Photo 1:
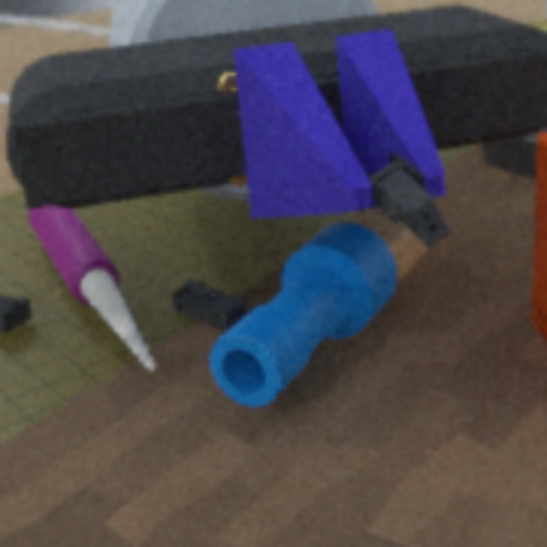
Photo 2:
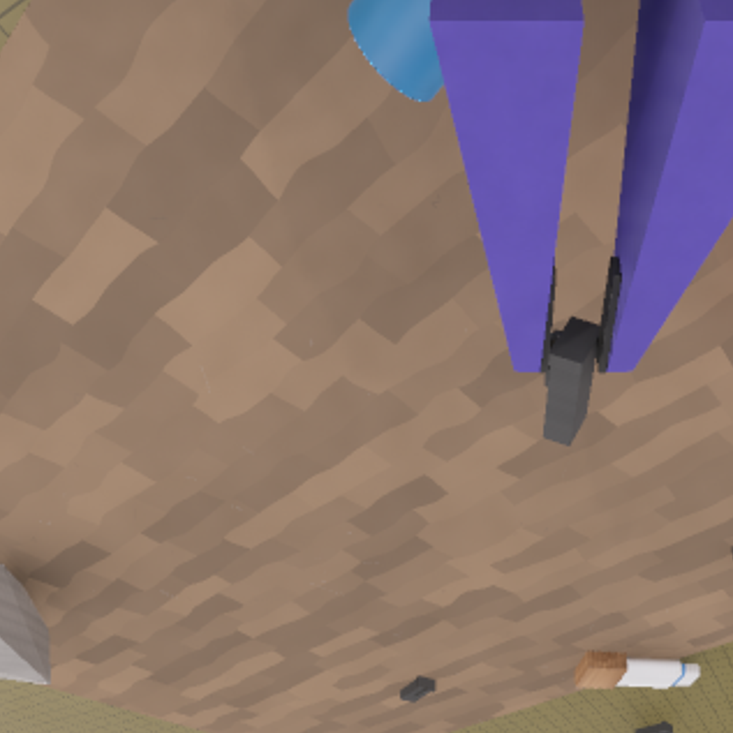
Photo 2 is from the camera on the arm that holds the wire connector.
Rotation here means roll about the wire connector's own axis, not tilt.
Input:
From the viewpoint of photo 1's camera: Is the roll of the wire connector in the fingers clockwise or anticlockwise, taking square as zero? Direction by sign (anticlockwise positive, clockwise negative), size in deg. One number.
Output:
25
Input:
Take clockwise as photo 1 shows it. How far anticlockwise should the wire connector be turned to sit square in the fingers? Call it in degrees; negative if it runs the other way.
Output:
-25
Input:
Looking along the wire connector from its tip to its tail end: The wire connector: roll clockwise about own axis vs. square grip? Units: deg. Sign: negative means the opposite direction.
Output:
-25
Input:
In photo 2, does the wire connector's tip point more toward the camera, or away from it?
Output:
away
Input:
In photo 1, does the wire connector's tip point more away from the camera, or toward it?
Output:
toward
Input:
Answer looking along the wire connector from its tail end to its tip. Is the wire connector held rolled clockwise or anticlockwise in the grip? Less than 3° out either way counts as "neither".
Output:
clockwise
